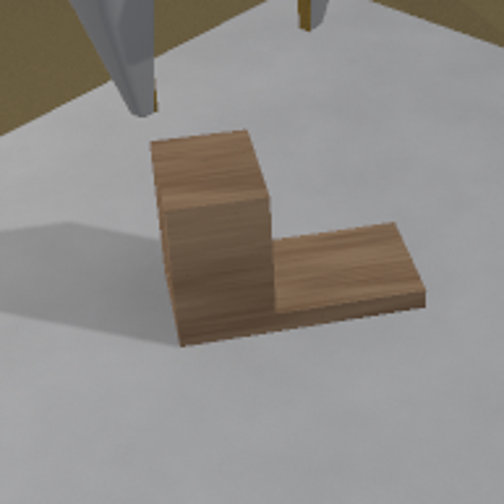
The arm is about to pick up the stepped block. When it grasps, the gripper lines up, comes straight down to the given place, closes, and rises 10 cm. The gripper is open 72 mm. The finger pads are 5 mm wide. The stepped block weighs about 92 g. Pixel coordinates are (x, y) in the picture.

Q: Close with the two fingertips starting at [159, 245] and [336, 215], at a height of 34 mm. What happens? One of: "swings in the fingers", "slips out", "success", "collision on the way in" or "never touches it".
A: success
